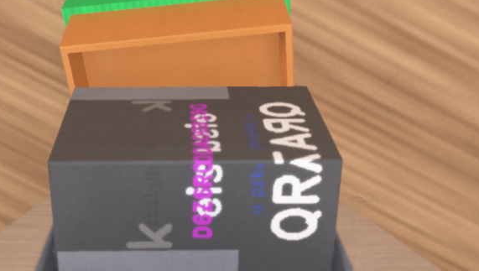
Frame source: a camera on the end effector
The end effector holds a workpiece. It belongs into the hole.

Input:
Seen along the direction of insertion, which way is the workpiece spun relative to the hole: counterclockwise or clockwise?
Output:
It's spun clockwise.
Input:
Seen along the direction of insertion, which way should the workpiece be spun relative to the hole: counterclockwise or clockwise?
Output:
It should be spun counterclockwise.
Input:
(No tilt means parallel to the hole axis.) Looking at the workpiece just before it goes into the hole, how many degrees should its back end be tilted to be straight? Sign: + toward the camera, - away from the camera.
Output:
-8°
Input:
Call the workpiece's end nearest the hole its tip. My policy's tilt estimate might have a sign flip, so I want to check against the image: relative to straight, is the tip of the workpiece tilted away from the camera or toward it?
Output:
The tip is tilted away from the camera.
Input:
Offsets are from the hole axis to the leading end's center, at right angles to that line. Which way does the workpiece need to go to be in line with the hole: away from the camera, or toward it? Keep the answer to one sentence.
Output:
It needs to go toward the camera.
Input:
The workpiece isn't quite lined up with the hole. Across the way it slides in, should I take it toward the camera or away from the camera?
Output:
toward
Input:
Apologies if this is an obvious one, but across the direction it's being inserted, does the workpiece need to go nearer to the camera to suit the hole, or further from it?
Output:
nearer
